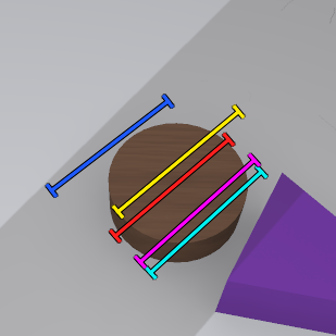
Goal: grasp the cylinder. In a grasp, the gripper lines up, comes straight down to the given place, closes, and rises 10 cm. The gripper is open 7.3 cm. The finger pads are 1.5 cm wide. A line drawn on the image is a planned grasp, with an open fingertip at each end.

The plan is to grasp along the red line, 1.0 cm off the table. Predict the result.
It's held firmly, and lifts cleanly.
